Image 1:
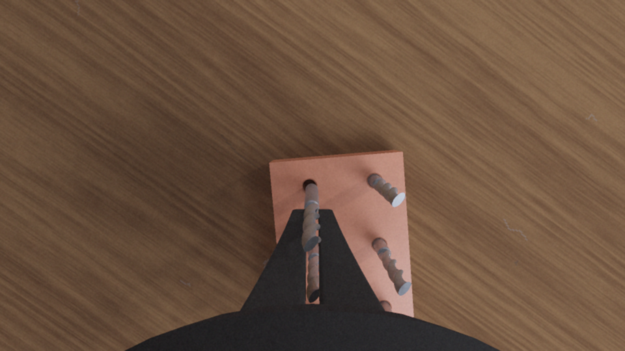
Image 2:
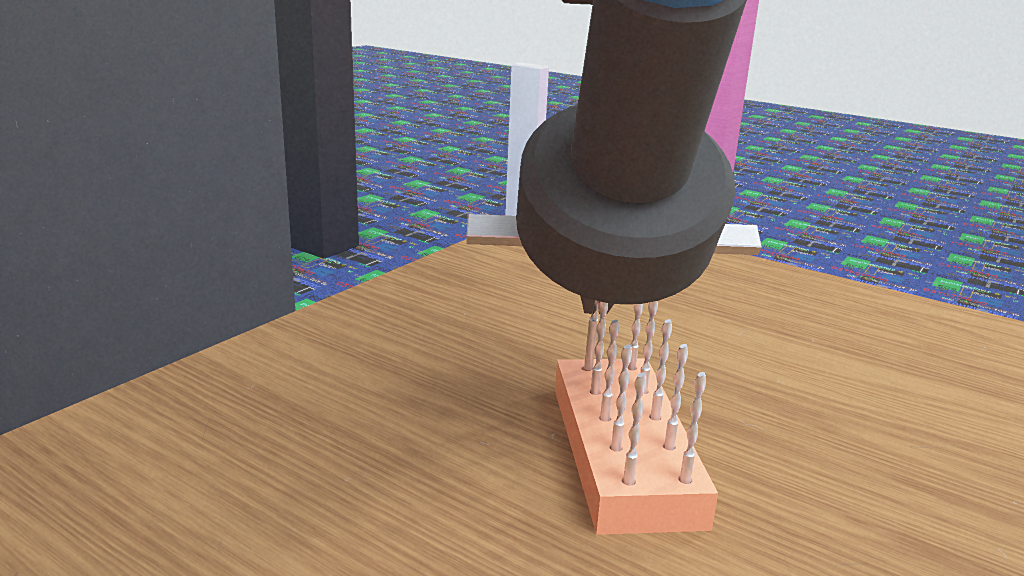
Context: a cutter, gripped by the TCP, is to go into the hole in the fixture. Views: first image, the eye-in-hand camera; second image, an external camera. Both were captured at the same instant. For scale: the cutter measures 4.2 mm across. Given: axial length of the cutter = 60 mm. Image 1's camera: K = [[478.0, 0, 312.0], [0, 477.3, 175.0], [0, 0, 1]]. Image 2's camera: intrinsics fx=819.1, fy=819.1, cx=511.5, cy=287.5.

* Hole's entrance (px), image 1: (309, 186)
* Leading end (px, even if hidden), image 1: (311, 189)
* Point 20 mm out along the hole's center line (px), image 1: (308, 193)
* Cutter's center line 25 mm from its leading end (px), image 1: (311, 206)
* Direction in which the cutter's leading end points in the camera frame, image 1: [0.00, -0.16, 0.99]
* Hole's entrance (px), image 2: (586, 368)
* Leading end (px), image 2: (588, 368)
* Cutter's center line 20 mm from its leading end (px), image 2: (592, 331)
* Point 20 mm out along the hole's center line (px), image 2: (589, 329)
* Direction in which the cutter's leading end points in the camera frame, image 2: [-0.05, 0.89, 0.46]
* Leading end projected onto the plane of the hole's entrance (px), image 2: (588, 369)
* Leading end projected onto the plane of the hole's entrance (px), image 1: (311, 189)
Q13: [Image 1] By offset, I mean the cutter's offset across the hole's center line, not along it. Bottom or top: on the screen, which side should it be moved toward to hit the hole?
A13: top
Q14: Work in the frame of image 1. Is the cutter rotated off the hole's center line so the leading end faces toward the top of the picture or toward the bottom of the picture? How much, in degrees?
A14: 4.0° up
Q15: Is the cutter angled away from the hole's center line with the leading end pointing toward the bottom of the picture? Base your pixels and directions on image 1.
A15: No
